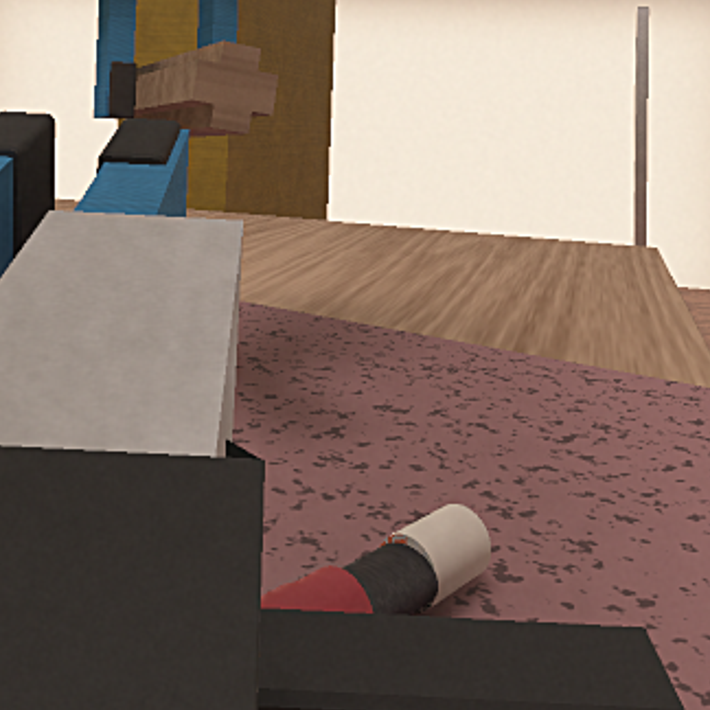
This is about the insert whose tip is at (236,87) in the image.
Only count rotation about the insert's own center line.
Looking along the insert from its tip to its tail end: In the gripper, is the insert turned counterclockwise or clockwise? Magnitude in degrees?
clockwise, 8°
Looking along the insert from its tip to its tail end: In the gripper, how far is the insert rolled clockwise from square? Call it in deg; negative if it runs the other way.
8
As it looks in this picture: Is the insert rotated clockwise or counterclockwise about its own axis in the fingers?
clockwise
